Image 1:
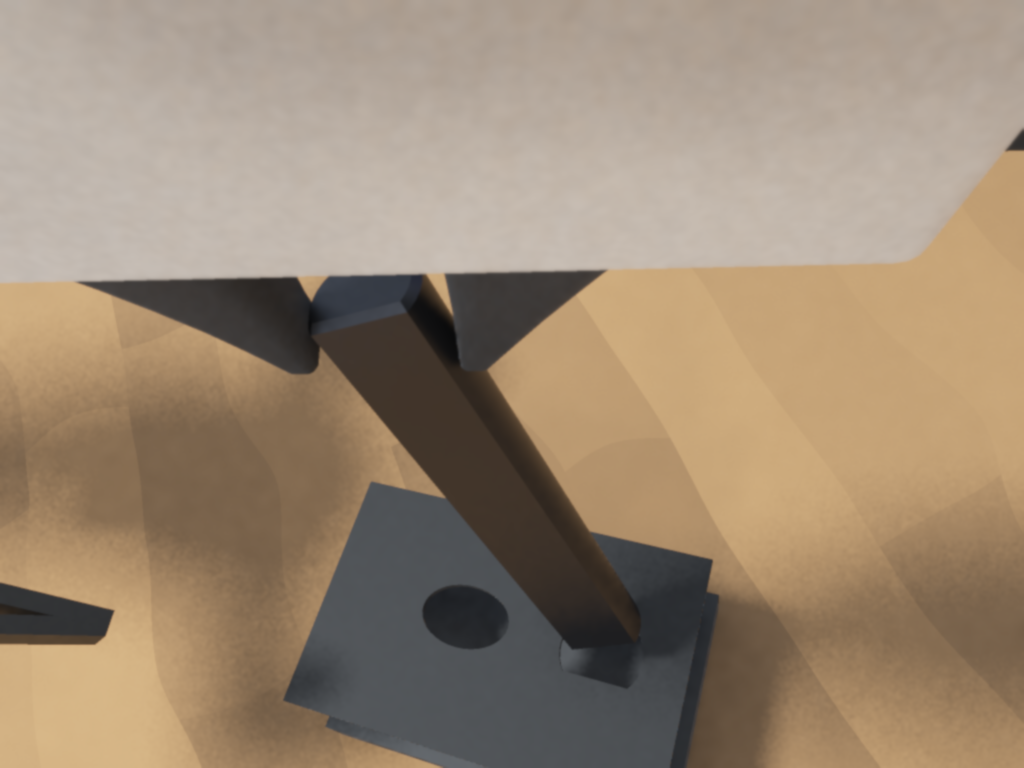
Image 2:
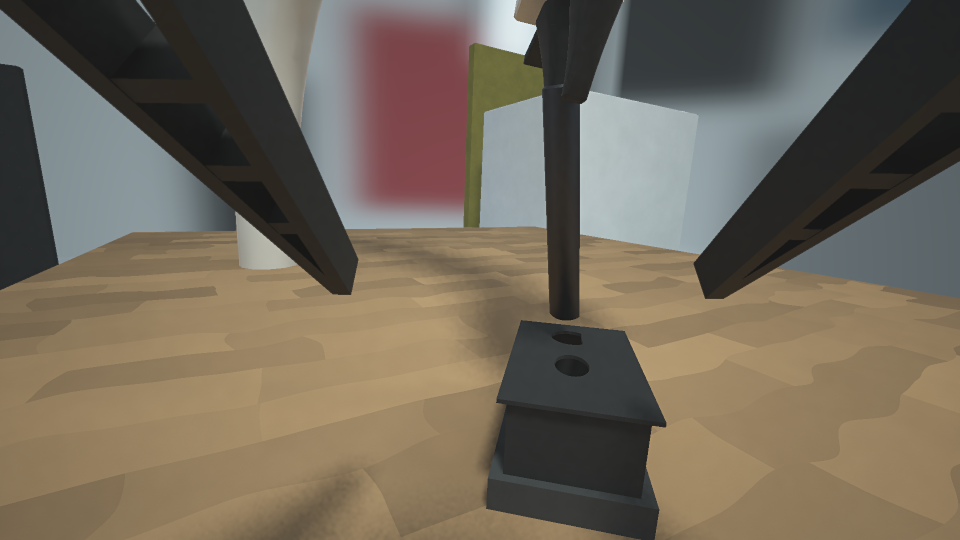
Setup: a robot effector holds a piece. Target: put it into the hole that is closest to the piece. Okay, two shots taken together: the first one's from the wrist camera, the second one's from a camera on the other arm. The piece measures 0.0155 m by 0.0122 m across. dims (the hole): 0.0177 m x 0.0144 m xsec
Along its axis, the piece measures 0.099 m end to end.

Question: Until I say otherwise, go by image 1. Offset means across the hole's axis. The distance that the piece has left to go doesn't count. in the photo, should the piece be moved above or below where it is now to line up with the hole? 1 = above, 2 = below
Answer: 2
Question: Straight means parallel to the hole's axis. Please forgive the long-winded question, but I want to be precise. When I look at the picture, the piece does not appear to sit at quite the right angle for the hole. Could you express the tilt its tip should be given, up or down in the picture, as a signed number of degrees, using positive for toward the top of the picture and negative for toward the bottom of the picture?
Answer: +9°
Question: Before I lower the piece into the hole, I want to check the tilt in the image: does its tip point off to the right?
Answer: Yes
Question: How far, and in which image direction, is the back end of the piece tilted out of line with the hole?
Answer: 11° to the left
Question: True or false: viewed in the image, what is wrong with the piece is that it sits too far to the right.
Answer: True
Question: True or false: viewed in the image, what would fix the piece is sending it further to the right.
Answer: False
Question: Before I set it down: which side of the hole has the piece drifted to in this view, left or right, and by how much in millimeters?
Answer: Right, 1.9 millimeters
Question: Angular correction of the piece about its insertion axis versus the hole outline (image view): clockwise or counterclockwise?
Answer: clockwise
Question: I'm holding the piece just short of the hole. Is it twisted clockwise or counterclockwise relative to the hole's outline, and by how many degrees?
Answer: Counterclockwise, 17 degrees.
